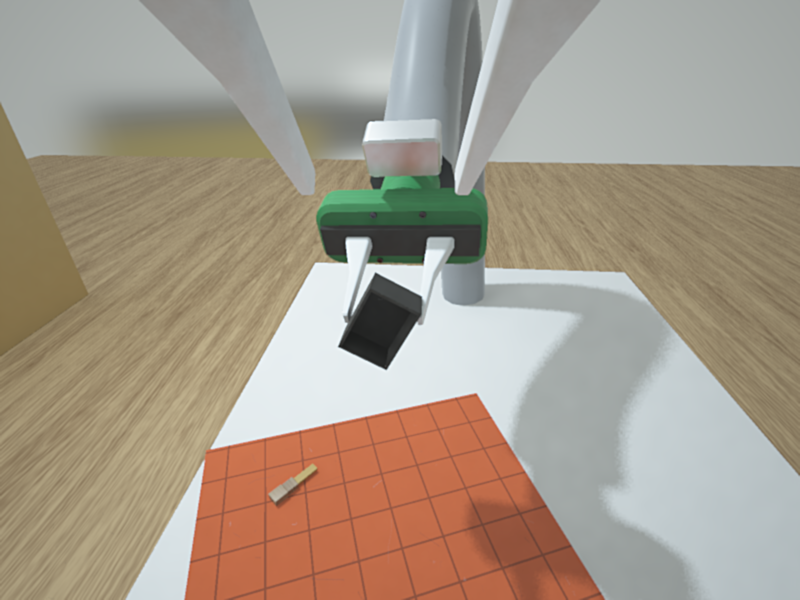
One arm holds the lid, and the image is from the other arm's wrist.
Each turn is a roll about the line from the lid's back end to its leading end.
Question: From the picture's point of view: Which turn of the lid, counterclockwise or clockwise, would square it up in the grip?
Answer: counterclockwise
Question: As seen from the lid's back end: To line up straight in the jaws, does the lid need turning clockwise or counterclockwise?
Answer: clockwise
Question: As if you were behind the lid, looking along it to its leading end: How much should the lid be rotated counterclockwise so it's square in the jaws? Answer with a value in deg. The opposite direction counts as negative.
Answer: -30.2
